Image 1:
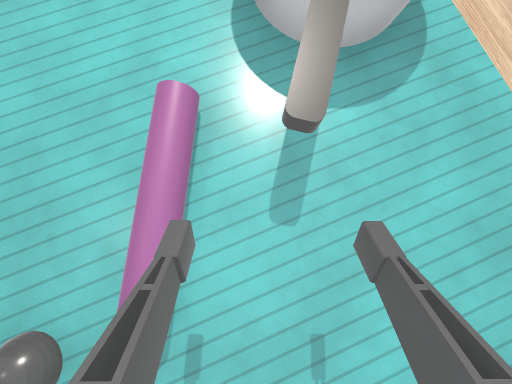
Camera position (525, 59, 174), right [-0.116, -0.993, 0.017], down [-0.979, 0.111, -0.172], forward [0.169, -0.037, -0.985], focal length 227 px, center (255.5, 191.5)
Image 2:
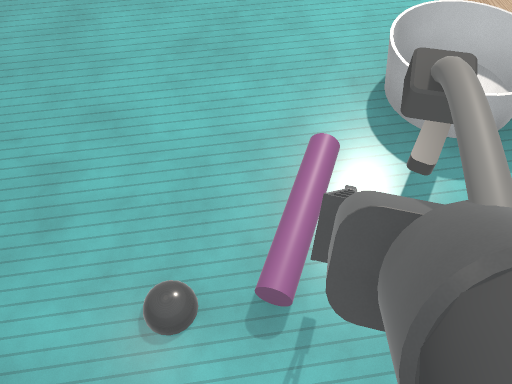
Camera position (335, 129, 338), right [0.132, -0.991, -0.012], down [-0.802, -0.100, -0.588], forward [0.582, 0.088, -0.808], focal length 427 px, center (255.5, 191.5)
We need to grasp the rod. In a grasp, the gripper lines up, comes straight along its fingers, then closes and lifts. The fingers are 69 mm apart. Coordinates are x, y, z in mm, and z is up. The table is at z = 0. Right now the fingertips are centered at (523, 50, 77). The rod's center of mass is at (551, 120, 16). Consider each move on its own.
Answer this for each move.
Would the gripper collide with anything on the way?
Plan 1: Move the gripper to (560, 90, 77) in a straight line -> No.
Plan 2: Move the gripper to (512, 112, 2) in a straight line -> Yes.
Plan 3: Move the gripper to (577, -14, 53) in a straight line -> Yes.
